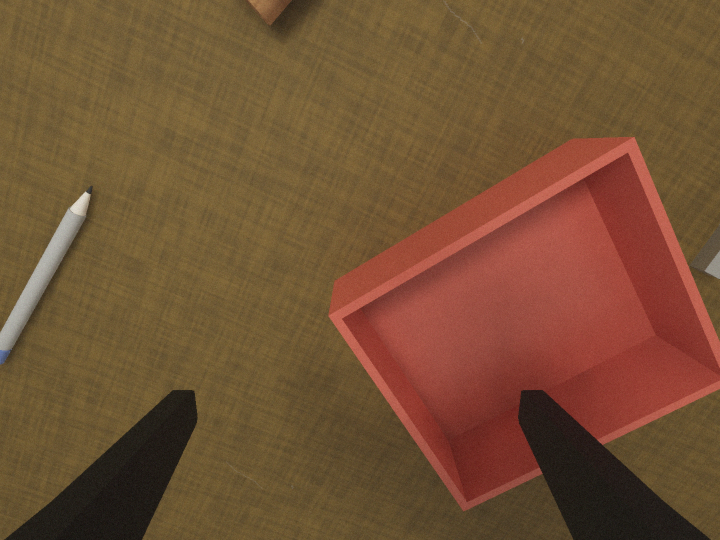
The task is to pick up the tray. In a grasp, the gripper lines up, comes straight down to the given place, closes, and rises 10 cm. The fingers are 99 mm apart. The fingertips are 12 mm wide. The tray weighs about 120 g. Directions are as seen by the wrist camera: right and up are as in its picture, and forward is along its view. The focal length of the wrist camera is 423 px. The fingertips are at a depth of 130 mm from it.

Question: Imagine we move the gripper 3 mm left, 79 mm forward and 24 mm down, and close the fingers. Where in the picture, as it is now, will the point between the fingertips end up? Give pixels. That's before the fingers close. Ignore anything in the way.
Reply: [353, 402]

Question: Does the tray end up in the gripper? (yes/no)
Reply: yes

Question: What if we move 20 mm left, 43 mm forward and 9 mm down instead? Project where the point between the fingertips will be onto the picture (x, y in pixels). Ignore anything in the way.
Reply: [310, 392]

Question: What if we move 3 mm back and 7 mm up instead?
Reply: [358, 383]
